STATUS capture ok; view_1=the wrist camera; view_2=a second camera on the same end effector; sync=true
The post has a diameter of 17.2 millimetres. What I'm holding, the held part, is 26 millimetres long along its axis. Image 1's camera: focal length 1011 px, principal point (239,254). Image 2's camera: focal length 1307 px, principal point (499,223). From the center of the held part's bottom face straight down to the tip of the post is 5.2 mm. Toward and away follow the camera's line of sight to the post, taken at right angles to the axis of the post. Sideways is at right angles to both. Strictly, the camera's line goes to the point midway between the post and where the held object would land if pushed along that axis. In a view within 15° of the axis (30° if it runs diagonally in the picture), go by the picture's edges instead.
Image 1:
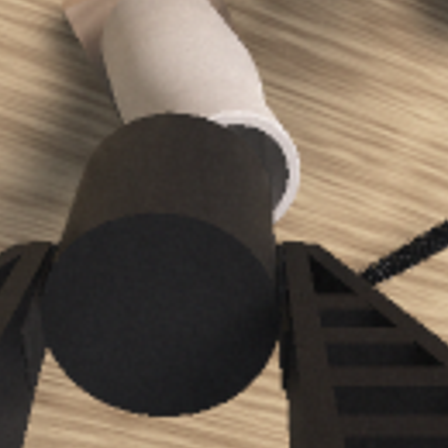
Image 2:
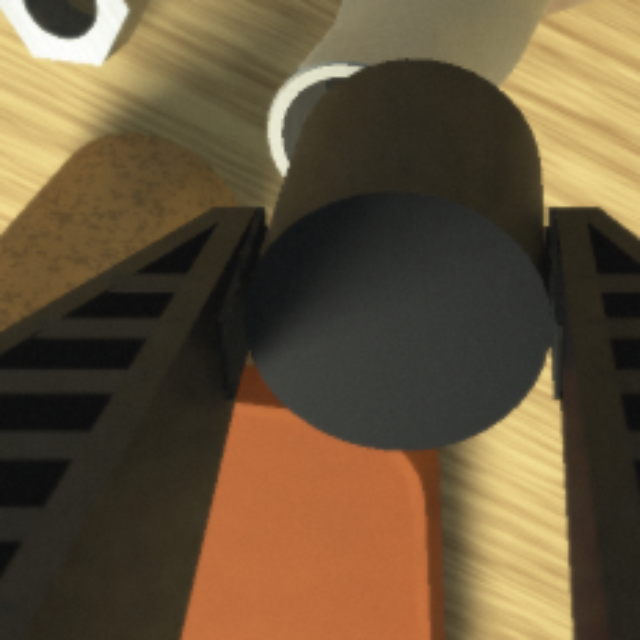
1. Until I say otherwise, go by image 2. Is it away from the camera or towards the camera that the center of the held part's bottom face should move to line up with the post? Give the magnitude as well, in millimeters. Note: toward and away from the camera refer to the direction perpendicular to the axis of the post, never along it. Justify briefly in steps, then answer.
Image 2: leading end at (417,173), post at (351,145)
Image 1: leading end at (175,203), post at (233,178)
Let g be the gap along the axis, d the offset away from image 2's camera, and s the offset to the right in image 2
s ≈ 6.6 mm
In image 2 it looks -1.2 mm out along the axis: 0.52 g + 0.85 d - 0.04 s = -1.2
In image 1 it looks -0.6 mm out along the axis: 0.41 g - 0.52 d - 0.75 s = -0.6
Solving: g = 5.2 mm, d = -4.3 mm
Answer: Away, 4.3 mm
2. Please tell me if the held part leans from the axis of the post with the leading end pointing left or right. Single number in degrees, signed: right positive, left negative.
-9
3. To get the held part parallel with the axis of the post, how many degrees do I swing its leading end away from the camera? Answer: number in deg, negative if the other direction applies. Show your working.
Leading end at (417,173)
20 mm back along its center line: (403,286)
If it were straight, that would be at (354,290)
The difference has a component of 25.8 px towards the camera
At about 10.4 px/mm, that's 25.8 / 10.4 = 2.5 mm
Its back end leans asin(2.5 / 20) = 7° that way, so its leading end points away from the camera
Answer: -7
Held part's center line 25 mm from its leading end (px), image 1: (161,314)
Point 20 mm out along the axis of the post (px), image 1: (269,248)
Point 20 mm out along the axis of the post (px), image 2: (281,250)
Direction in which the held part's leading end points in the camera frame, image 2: [0.00, -0.47, 0.88]
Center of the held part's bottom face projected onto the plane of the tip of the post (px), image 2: (431,148)
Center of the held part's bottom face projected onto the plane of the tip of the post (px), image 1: (169,186)
